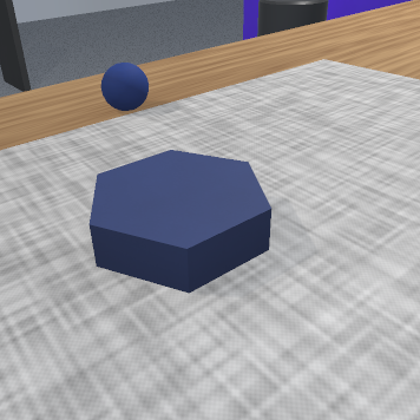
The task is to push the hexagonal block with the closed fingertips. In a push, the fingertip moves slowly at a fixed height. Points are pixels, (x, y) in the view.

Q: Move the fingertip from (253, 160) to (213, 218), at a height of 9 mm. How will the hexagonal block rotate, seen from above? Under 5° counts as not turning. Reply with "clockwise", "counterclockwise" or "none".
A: clockwise
